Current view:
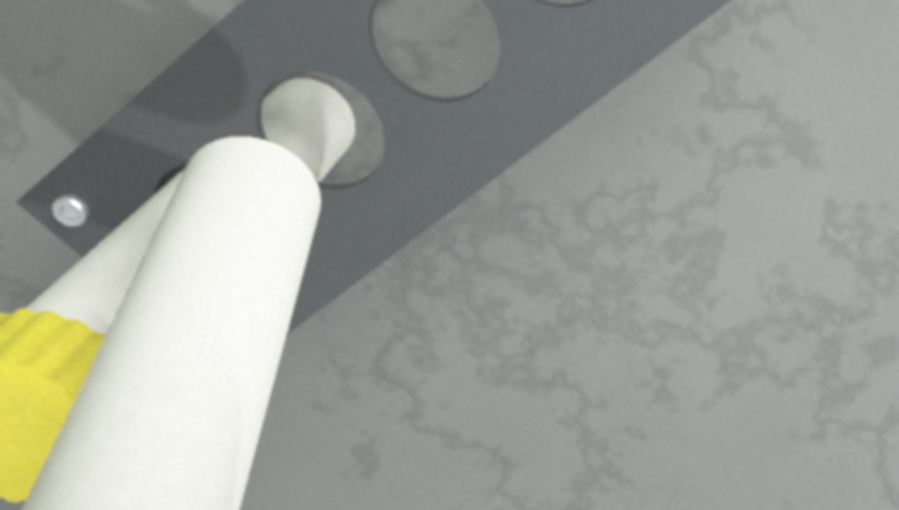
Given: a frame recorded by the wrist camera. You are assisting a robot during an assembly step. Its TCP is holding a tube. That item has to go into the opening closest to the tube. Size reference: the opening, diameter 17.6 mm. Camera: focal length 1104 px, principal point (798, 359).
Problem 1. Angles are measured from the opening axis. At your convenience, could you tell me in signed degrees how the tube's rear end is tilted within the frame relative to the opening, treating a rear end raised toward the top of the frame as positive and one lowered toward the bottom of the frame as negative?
-7°
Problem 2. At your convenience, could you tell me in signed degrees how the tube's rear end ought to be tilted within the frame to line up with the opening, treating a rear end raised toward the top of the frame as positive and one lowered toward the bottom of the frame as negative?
+7°
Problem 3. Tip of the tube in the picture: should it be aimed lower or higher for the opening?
lower
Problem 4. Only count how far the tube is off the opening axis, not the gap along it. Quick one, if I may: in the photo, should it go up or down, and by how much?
Down, 1 mm
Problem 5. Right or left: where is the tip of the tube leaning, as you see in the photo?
left
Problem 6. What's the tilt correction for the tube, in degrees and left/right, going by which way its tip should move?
9° right
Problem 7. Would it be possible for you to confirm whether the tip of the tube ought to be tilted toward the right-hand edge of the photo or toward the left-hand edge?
It ought to be tilted toward the right-hand edge.
